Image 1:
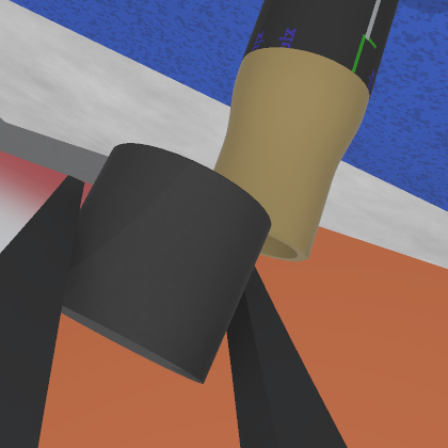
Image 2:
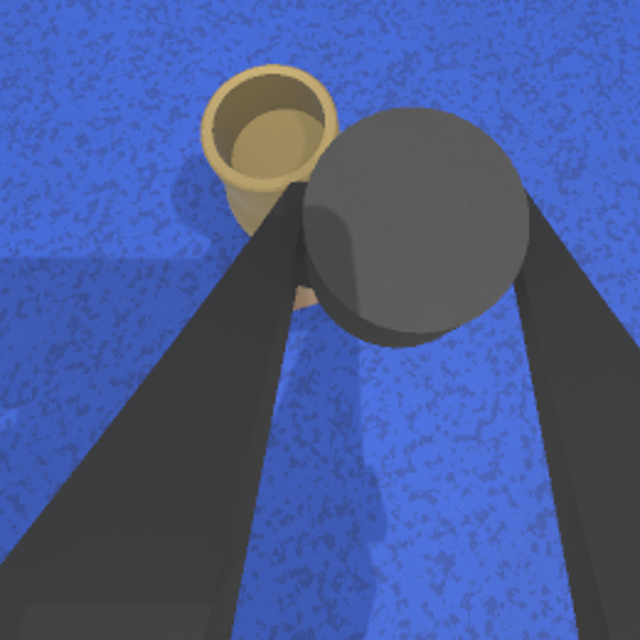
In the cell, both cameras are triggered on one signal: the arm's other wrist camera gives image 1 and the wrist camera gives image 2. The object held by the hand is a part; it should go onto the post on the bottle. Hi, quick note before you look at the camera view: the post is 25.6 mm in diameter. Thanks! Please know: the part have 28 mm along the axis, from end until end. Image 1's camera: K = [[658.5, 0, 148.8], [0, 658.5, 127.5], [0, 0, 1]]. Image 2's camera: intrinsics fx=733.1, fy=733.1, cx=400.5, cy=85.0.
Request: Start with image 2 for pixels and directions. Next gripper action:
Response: Swing the part's tail end 5 deg left and 3 deg away from the camera, pivoting on its leading end. Shift the part 15 mm left and 30 mm away from the camera. Then guide it straight on.
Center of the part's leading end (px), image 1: (189, 189)
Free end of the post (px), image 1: (250, 239)
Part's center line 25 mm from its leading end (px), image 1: (125, 320)
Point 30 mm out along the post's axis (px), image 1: (204, 376)
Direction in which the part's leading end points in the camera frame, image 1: [0.44, -0.83, 0.34]
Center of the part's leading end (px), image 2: (397, 252)
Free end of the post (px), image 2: (268, 124)
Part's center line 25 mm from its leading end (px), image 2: (414, 218)
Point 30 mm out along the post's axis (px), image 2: (236, 51)
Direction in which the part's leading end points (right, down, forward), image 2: [-0.10, 0.40, 0.91]
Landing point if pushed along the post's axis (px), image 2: (397, 254)
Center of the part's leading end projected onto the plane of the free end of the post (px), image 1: (193, 180)
